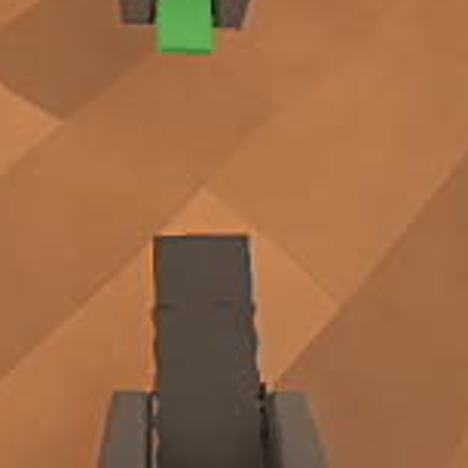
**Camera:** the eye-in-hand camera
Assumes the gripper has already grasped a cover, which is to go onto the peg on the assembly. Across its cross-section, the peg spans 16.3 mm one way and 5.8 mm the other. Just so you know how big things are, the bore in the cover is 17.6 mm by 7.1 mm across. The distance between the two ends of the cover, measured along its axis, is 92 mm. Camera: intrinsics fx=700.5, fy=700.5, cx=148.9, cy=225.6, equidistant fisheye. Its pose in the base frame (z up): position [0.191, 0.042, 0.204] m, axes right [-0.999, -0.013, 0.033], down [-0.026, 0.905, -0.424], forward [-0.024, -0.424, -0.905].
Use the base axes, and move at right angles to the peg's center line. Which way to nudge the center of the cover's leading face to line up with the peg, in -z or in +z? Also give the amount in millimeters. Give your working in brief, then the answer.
Move right ≈ -3.6 mm, along [-1.00, 0.01, 0.09]
Move away from the camera ≈ 1.8 mm, along [-0.09, -0.10, -0.99]
z: -3.6 × 0.09 + 1.8 × -0.99 = -2.1 mm
Answer: -z, 2.1 mm
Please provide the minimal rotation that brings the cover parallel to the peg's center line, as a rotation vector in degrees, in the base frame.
[0, 0, -2]
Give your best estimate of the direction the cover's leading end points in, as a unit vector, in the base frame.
[0.04, -0.99, 0.10]
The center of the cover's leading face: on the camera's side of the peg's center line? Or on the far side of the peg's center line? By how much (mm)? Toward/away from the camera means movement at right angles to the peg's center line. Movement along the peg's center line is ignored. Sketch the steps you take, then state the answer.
Leading end at (199, 242), peg at (184, 51)
Gap along the axis ≈ 56.7 mm
Pushed straight on, it lands at (196, 47)
Its miss has a component of 3.6 px towards the camera
Scale that way ≈ 1.97 px/mm
Offset = 3.6 / 1.97 = 1.8 mm
Answer: camera's side, 1.8 mm
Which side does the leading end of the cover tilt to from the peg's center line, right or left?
left
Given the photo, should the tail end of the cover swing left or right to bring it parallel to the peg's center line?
left
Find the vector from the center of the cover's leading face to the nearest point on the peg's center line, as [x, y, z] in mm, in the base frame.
[3.4, -0.2, -2.1]
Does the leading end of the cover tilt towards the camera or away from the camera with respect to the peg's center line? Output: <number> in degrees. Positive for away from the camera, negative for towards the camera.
0
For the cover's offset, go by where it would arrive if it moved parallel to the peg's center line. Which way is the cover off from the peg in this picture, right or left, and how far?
Right, 3.6 mm
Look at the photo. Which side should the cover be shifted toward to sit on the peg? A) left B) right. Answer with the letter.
A
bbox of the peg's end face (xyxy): [160, 47, 208, 55]
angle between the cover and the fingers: 42 degrees
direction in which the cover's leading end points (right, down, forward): [-0.02, -0.94, 0.33]
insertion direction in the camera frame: [0.02, -0.94, 0.33]
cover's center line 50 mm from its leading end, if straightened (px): (199, 449)
